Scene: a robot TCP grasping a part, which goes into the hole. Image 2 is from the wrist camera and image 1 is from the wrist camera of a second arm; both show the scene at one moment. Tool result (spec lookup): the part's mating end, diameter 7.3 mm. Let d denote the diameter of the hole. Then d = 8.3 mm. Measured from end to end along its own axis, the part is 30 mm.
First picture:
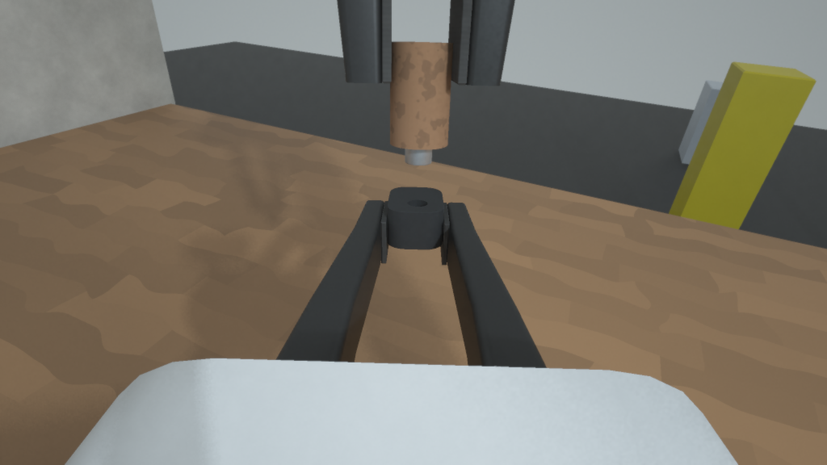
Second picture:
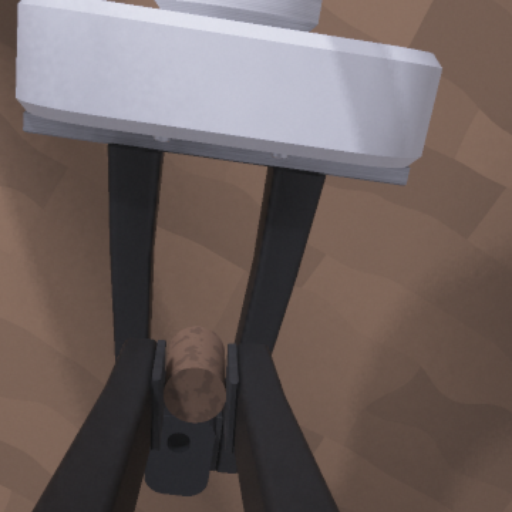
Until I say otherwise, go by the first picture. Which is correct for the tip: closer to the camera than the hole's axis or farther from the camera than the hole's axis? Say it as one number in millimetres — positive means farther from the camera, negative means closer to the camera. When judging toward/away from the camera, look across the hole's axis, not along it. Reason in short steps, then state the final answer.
The first picture: tip at [418, 162], hole at [417, 203]
The second picture: tip at [196, 344], hole at [178, 442]
Let g be the gap along the axis, d the offset away from the first picture's camera, and s the offset to the right in the first picture
s ≈ -0.2 mm
In the first picture it looks 11.1 mm out along the axis: 0.94 g + 0.33 d = 11.1
In the second picture it looks -27.8 mm out along the axis: 0.53 g + 0.85 d - 0.05 s = -27.8
Solving: g = 29.8 mm, d = -51.3 mm
Answer: -51.3
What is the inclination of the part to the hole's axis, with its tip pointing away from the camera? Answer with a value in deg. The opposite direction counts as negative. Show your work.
If it were straight, the part would be seen about 76° from end-on
It's seen about 76° from end-on
Its rear end leans 76 - 76 = 0°
Answer: 0
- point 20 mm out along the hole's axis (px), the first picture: [419, 154]
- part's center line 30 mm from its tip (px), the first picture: [421, 42]
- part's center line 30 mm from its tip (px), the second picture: [194, 395]
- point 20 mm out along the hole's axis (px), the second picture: [176, 475]
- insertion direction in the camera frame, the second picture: [0.00, -0.49, 0.87]
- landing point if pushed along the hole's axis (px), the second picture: [198, 304]
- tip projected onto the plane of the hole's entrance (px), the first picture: [415, 260]
